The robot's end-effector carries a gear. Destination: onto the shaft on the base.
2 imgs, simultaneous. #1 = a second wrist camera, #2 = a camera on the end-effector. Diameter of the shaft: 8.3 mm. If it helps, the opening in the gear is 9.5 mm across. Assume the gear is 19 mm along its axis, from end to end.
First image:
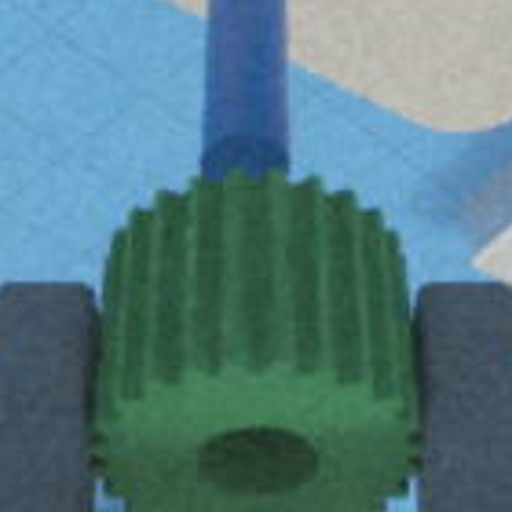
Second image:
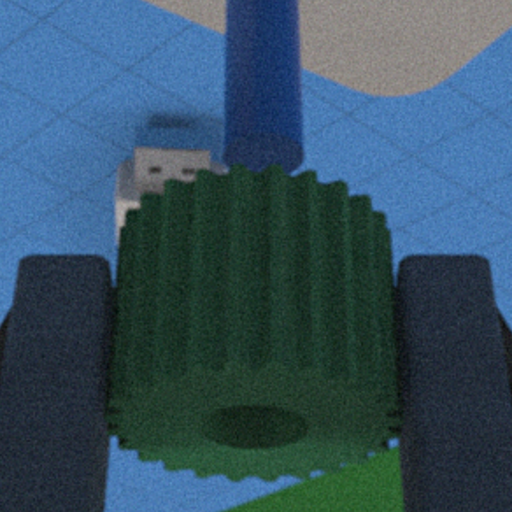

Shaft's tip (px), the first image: (245, 165)
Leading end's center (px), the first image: (255, 270)
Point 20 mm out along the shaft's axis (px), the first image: (243, 349)
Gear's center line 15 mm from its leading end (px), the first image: (256, 421)
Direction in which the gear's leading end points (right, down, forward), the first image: [-0.01, -0.68, 0.74]
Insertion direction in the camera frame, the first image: [0.00, -0.69, 0.73]
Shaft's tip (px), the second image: (263, 156)
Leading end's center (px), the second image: (255, 239)
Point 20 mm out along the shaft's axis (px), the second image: (265, 336)
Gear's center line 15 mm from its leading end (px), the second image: (253, 388)
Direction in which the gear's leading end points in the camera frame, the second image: [0.01, -0.78, 0.63]
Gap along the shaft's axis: 10.7 mm
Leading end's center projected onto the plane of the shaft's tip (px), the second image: (254, 147)
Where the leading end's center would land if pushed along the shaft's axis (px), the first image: (255, 177)
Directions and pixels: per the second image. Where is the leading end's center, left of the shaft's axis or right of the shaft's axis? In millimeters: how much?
Left, 0.9 mm
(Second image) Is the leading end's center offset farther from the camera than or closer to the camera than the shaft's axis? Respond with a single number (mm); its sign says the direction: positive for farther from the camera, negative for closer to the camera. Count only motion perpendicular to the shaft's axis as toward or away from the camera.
-1.6
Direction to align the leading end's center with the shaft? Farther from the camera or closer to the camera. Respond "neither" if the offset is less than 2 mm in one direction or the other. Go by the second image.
neither
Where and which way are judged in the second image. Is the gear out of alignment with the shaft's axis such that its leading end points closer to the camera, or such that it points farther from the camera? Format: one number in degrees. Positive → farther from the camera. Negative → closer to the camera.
-1
